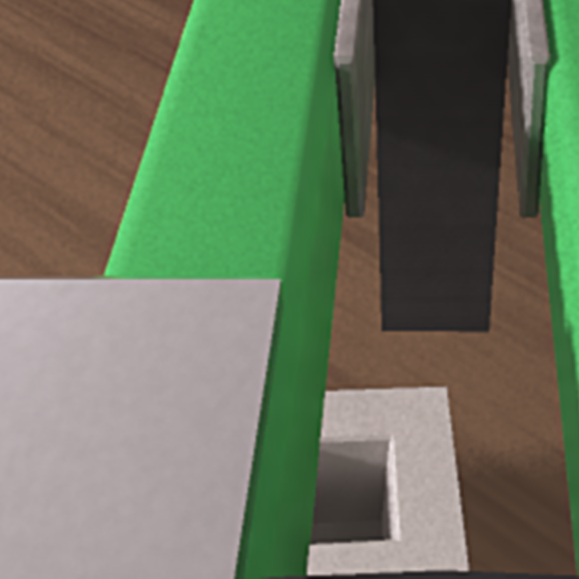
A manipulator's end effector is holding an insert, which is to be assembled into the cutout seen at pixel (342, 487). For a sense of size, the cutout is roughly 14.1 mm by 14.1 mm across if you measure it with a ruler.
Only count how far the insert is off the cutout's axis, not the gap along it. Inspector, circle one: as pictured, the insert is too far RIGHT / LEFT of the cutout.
Right
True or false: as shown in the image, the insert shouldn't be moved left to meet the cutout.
False
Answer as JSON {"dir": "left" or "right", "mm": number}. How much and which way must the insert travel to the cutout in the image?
{"dir": "left", "mm": 9.6}
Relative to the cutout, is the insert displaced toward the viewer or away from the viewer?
Away from the viewer
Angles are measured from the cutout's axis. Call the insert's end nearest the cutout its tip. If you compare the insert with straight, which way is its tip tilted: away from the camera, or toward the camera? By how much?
Away from the camera, 6 degrees
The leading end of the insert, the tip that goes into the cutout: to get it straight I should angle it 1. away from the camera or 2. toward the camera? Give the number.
2
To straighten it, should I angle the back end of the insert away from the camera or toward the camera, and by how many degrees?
Away from the camera, 6 degrees
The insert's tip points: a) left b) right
b
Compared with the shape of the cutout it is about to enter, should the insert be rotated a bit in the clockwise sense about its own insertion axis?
No
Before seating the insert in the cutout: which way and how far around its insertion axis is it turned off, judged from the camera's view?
clockwise 6°
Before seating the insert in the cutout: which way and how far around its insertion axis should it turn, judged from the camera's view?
counterclockwise 6°
